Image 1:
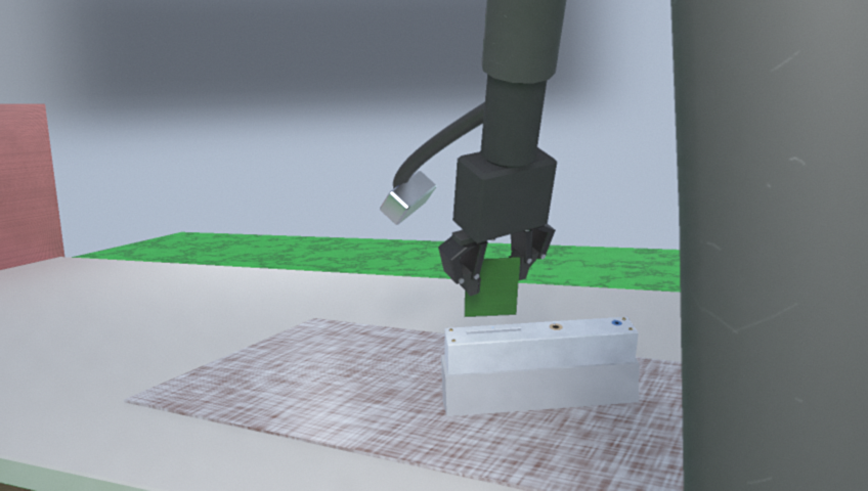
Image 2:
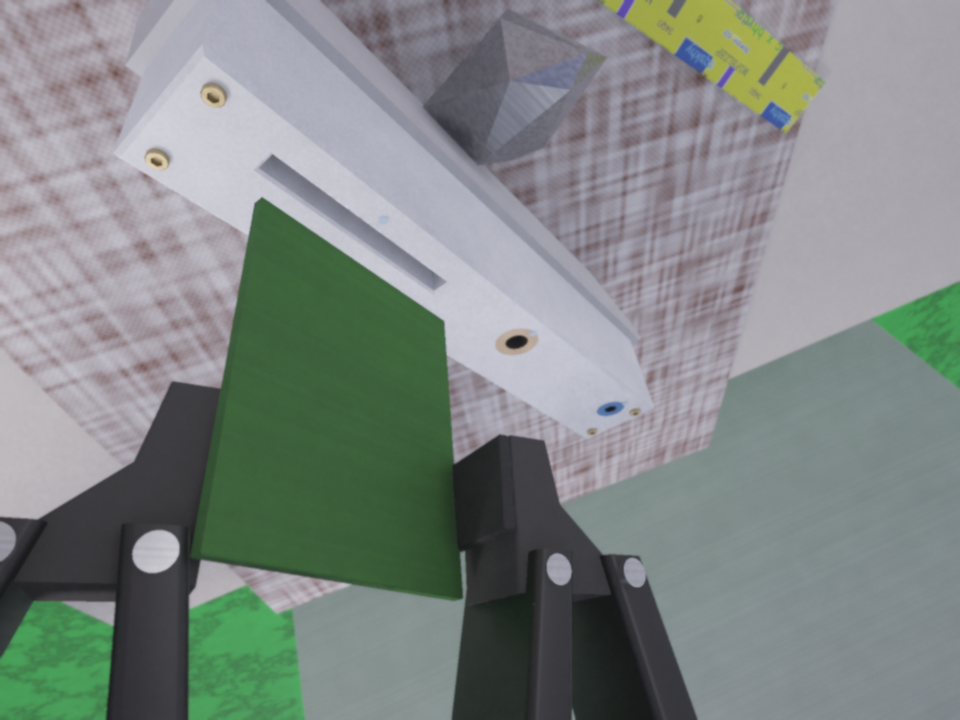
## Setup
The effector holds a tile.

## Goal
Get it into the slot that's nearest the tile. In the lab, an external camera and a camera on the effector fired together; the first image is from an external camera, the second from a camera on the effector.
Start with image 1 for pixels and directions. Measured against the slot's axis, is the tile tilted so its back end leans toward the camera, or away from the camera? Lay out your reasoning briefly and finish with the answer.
If it were straight, the tile would be seen about 60° from end-on
It's seen about 56° from end-on
Its back end leans 60 - 56 = 4° toward the camera, so its leading end points away from the camera
So: toward
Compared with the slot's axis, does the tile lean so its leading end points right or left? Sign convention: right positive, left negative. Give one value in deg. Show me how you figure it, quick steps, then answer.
Leading end at [490, 315]
50 mm back along its center line: [492, 268]
If it were straight, that would be at [491, 266]
The difference has a component of 1.0 px right
At about 1.15 px/mm, that's 1.0 / 1.15 = 0.9 mm
Its back end leans asin(0.9 / 50) = 1° that way, so its leading end points left
So: -1
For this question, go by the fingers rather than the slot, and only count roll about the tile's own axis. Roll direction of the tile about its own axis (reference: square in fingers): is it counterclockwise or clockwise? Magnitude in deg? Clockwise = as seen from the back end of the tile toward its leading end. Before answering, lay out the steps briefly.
Across its leading end, its midline runs from [464, 316] to [516, 314]
Square in the fingers, that would run from [467, 323] to [511, 308]
So it's rolled about 25° clockwise
So: clockwise, 25°
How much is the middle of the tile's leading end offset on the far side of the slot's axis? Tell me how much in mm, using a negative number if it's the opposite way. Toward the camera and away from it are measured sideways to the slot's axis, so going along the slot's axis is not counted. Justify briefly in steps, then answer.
Image 1: leading end at [490, 315], slot at [493, 330]
Image 2: leading end at [362, 269], slot at [364, 234]
Let g be the gap along the axis, d the offset away from image 1's camera, and s the offset to the right in image 1
s ≈ -3.6 mm
In image 1 it looks 13.6 mm out along the axis: 0.85 g + 0.53 d = 13.6
In image 2 it looks 6.8 mm out along the axis: 0.67 g - 0.44 d + 0.6 s = 6.8
Solving: g = 14.7 mm, d = 2.1 mm
So: +2.1
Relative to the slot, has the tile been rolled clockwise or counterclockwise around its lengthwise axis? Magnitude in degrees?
clockwise, 1°
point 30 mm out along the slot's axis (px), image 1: [494, 302]
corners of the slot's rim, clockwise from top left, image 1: [466, 331], [520, 327], [521, 330], [467, 333]
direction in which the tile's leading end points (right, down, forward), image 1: [0.00, 0.88, 0.48]
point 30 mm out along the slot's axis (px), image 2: [367, 342]
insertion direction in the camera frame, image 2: [-0.13, -0.80, 0.58]
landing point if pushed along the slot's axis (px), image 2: [361, 219]
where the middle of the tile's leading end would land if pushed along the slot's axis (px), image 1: [489, 329]
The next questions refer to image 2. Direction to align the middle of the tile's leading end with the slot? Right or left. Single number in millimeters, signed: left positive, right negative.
-0.6
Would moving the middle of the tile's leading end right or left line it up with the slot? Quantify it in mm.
right, 0.6 mm
